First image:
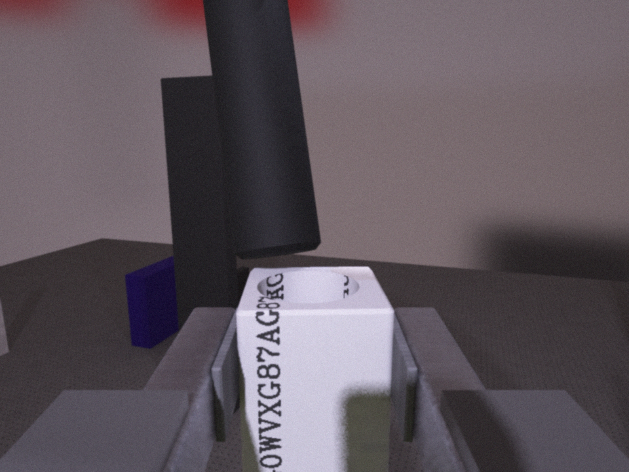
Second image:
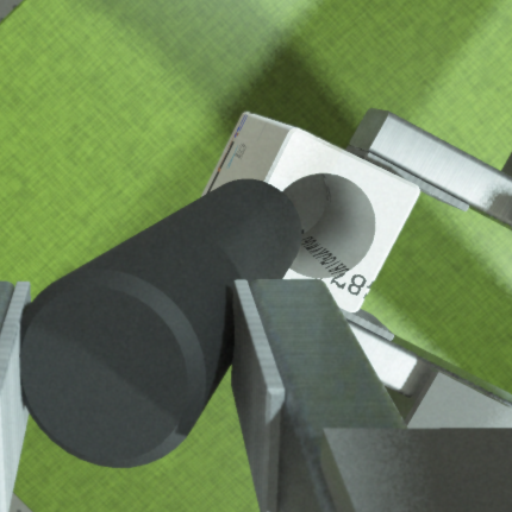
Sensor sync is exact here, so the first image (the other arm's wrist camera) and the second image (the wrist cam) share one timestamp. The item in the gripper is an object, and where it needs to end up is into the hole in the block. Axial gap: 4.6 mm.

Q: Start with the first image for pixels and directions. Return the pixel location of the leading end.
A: (279, 254)
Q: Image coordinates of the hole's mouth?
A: (308, 285)
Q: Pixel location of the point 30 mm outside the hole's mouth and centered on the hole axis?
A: (307, 182)
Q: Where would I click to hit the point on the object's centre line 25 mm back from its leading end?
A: (269, 179)
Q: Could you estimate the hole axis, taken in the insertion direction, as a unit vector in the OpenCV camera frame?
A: [0.00, 0.98, 0.21]
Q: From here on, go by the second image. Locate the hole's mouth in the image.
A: (322, 226)
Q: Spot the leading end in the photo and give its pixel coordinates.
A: (249, 229)
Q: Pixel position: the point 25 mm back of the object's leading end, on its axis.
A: (231, 247)
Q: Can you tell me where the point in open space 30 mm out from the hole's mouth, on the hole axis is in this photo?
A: (350, 248)
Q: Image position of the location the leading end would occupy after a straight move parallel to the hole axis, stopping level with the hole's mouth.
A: (247, 226)
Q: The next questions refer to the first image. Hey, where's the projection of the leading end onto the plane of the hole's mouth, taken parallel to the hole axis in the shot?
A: (279, 267)
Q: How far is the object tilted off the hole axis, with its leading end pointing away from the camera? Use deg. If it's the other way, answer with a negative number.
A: -17
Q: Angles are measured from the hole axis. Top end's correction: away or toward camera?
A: toward
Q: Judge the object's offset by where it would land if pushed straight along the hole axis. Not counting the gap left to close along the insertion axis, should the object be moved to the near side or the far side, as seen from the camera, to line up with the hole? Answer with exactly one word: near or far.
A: near
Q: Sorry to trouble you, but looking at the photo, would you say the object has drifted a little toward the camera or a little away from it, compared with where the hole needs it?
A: away
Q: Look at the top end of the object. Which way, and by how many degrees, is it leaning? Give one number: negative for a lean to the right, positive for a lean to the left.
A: +7°
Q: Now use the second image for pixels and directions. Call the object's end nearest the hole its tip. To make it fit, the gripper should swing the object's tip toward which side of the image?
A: Left
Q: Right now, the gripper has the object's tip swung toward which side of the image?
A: Right
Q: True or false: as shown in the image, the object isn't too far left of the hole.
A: False
